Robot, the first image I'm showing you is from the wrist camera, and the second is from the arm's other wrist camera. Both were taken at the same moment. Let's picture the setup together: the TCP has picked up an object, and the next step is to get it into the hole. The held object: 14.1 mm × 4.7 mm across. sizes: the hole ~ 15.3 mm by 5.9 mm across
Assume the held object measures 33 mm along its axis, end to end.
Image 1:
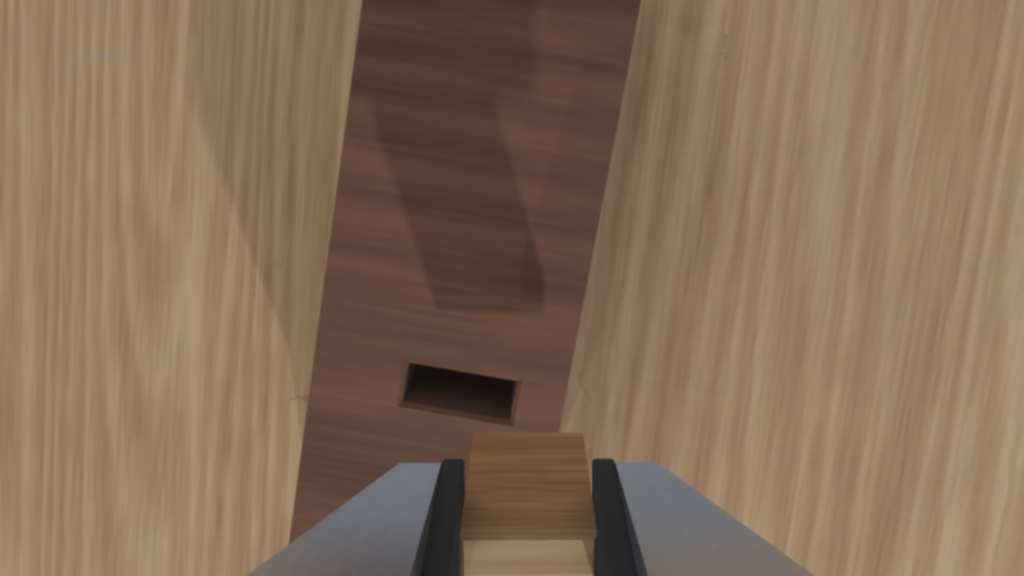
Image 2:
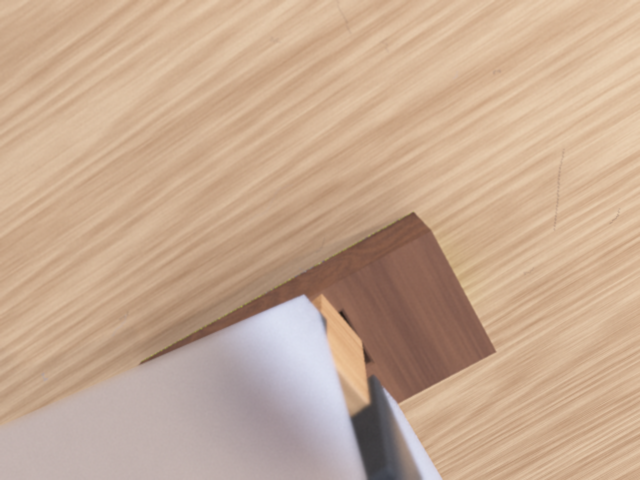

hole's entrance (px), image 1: [459, 392]
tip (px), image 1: [528, 448]
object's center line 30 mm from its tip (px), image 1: [528, 545]
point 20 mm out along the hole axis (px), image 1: [447, 445]
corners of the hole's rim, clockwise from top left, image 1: [408, 363], [516, 382], [509, 421], [401, 403]
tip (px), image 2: [333, 323]
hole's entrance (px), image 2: [346, 342]
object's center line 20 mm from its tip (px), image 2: [334, 356]
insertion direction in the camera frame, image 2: [-0.03, -0.21, 0.98]
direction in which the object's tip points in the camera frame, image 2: [0.01, -0.21, 0.98]
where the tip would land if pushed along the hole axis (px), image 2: [331, 305]
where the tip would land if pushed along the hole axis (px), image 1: [529, 414]
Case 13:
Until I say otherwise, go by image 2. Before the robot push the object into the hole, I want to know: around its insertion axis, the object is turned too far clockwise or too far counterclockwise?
Too far counterclockwise
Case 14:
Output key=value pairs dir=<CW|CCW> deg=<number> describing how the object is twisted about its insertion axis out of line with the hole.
dir=CCW deg=10
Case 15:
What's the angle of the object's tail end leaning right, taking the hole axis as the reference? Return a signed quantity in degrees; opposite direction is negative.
-2
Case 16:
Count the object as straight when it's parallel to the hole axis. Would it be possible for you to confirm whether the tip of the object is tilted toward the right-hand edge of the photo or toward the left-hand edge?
It is tilted toward the right-hand edge.
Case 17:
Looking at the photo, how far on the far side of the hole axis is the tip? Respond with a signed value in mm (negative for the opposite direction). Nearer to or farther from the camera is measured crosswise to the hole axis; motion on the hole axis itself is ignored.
-10.1
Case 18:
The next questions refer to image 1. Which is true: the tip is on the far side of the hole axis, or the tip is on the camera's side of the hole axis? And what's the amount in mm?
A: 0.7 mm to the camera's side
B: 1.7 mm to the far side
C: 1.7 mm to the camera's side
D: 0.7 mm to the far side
B
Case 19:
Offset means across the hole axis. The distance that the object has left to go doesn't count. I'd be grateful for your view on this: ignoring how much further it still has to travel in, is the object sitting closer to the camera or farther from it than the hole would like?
farther
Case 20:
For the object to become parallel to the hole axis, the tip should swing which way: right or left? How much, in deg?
right, 1°
